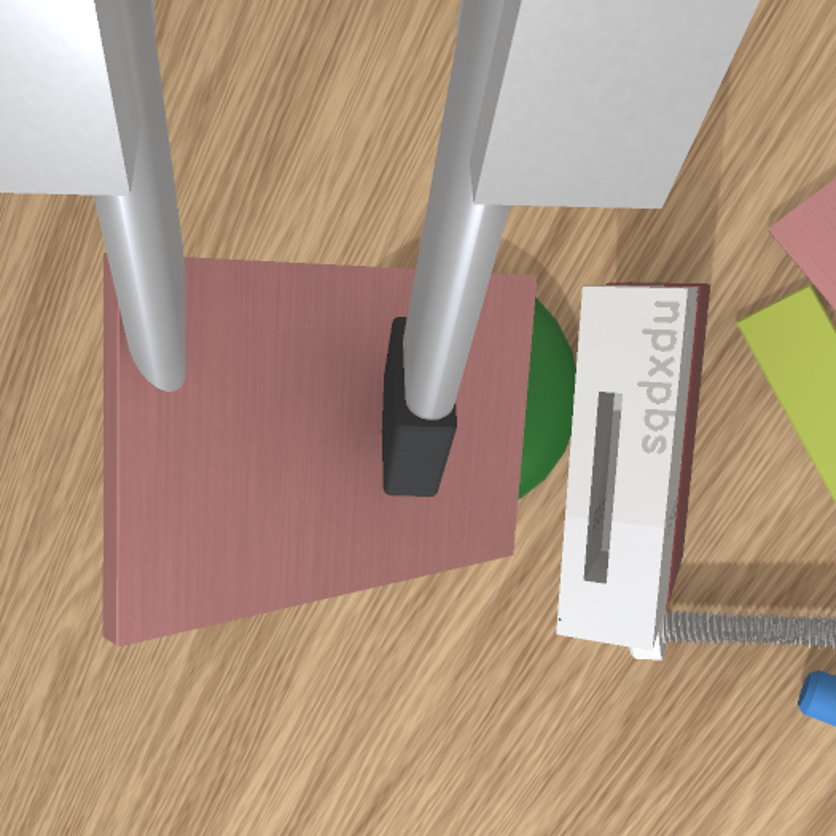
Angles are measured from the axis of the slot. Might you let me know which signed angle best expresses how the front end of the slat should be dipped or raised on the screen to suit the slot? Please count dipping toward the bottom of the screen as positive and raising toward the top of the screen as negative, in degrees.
-2°

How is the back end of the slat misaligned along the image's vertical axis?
Tilted up

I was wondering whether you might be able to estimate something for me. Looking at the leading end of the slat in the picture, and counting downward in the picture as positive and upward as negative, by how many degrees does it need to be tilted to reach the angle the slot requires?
-2°

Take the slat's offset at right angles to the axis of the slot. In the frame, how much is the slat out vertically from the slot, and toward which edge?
29.6 mm, toward the top edge

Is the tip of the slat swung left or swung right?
It's swung right.

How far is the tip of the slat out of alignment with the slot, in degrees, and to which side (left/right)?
26 degrees, right

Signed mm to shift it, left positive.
-3.4 mm

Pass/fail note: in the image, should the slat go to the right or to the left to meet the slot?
To the right
